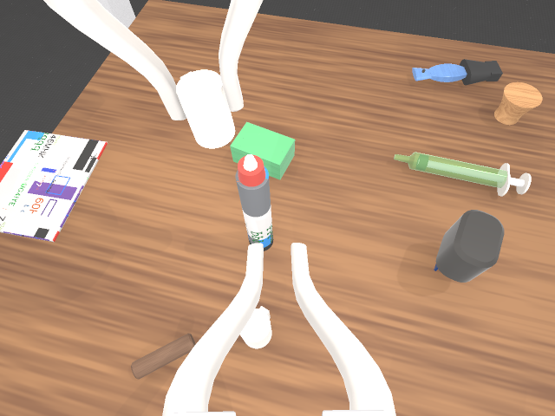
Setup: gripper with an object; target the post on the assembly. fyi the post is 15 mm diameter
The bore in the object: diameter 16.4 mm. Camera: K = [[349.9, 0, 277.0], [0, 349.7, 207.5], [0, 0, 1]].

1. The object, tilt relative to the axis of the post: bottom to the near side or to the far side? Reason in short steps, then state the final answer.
If it were straight, the object would be seen about 42° from end-on
It's seen about 46° from end-on
Its tail end leans 46 - 42 = 4° to the far side, so its bottom points to the near side
Answer: Near side
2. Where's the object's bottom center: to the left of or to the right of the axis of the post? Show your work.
Bottom at (215, 133), post at (249, 157)
Gap along the axis ≈ 12.1 mm
Pushed straight on, it lands at (219, 149)
Its miss has a component of 27.9 px left
Scale that way ≈ 1.97 px/mm
Offset = 27.9 / 1.97 = 14.2 mm
Answer: Left
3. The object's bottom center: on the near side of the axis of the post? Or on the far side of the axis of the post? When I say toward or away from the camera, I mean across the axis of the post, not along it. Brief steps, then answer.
Bottom at (215, 133), post at (249, 157)
Gap along the axis ≈ 12.1 mm
Pushed straight on, it lands at (219, 149)
Its miss has a component of 14.0 px to the far side
Scale that way ≈ 1.56 px/mm
Offset = 14.0 / 1.56 = 9.0 mm
Answer: Far side
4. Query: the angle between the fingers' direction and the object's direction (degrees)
3 degrees
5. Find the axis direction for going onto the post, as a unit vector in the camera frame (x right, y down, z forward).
[0.02, 0.48, 0.87]
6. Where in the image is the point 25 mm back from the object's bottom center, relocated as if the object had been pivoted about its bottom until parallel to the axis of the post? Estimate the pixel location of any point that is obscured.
(205, 93)
